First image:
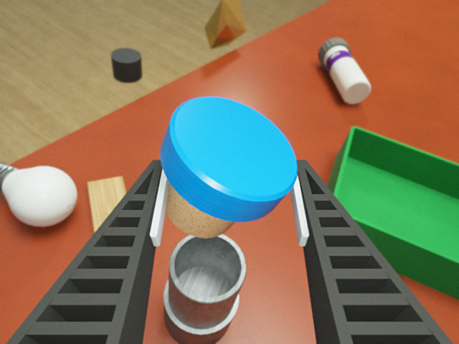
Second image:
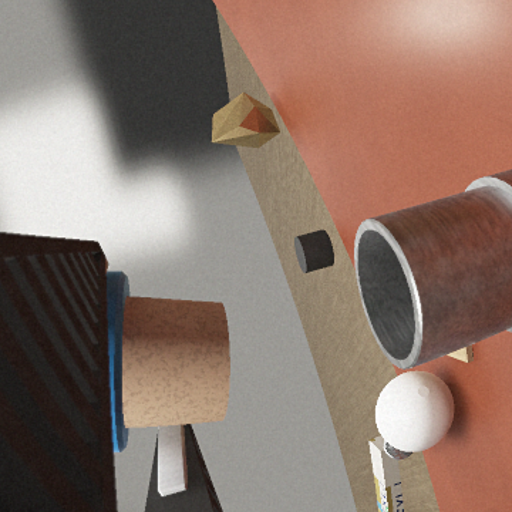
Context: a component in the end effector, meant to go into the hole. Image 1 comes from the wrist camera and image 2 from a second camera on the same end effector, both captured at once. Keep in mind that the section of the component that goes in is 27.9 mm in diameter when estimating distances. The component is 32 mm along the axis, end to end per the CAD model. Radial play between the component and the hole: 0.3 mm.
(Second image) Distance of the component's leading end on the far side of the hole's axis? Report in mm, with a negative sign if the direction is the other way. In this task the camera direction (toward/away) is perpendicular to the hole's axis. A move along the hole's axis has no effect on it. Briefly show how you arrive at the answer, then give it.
The second image: leading end at (220, 361), hole at (383, 295)
The first image: leading end at (199, 204), hole at (208, 263)
Let g be the gap along the axis, d the offset away from the second image's camera, and s the offset downward in the second image
s ≈ 4.1 mm
In the second image it looks 36.6 mm out along the axis: 0.94 g + 0.35 d - 0.01 s = 36.6
In the first image it looks -7.1 mm across the axis (right is positive): -0.66 d - 0.75 s = -7.1
Solving: g = 36.7 mm, d = 6.1 mm
=> +6.1

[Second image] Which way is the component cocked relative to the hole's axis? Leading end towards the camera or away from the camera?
away

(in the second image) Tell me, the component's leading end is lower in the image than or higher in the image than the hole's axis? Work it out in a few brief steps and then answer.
Leading end at (220, 361), hole at (383, 295)
Gap along the axis ≈ 36.9 mm
Pushed straight in, it lands at (379, 316)
Its miss has a component of 18.7 px down in the image
Scale that way ≈ 4.59 px/mm
Offset = 18.7 / 4.59 = 4.1 mm
=> lower

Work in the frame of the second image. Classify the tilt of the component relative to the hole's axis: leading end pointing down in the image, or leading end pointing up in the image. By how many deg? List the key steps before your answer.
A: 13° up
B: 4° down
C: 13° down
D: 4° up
Leading end at (220, 361)
20 mm back along its center line: (127, 361)
If it were straight, that would be at (131, 381)
The difference has a component of 20.4 px up in the image
At about 4.57 px/mm, that's 20.4 / 4.57 = 4.5 mm
Its tail end leans asin(4.5 / 20) = 13° that way, so its leading end points down in the image
=> C

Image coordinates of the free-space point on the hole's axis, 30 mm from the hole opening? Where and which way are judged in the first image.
(216, 224)

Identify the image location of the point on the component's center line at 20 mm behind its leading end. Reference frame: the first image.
(222, 168)

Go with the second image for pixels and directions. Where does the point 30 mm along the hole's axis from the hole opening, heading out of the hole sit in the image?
(248, 334)

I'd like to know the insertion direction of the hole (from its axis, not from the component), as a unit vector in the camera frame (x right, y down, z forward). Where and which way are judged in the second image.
[0.96, -0.25, -0.08]

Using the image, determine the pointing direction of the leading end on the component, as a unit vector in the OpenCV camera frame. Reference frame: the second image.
[1.00, 0.00, 0.00]

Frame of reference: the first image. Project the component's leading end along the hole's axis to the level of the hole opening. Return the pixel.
(192, 256)
